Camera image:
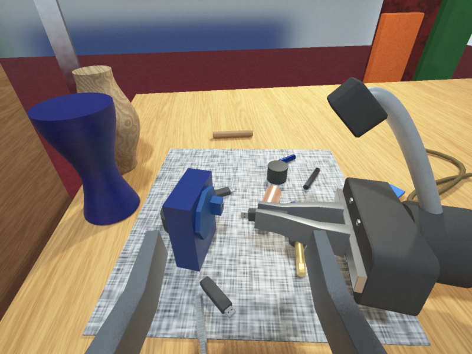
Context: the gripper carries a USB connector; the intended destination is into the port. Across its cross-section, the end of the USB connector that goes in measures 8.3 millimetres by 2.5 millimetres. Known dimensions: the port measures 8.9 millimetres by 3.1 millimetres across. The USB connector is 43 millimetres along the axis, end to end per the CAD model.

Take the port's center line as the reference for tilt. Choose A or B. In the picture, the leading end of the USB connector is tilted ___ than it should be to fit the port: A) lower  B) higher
A

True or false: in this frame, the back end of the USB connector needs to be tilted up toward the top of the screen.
False

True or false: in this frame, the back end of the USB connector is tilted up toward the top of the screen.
True

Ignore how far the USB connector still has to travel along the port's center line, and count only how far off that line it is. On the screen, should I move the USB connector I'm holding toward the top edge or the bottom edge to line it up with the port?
top

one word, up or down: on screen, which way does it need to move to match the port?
up
